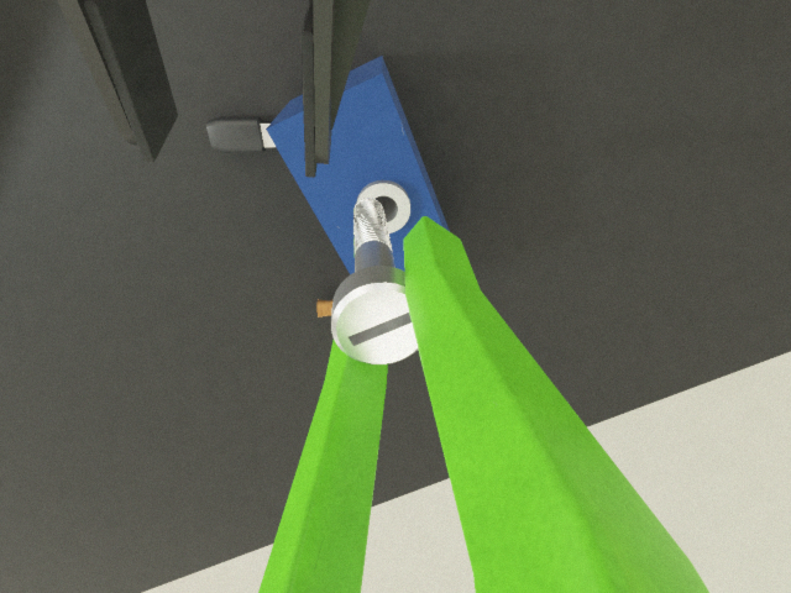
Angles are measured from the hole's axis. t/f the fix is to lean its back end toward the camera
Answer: false
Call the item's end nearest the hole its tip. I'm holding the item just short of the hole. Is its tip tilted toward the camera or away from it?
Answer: Away from the camera.
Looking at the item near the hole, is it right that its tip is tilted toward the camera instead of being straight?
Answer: No
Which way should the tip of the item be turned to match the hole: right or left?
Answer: Right
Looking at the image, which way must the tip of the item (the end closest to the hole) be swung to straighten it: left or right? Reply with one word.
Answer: right
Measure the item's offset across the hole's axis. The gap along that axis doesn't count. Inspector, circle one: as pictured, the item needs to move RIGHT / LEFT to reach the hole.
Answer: Right
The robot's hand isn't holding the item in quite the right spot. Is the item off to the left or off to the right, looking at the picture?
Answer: It's off to the left.
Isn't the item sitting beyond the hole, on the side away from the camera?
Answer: No
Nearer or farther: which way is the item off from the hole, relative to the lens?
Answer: Nearer
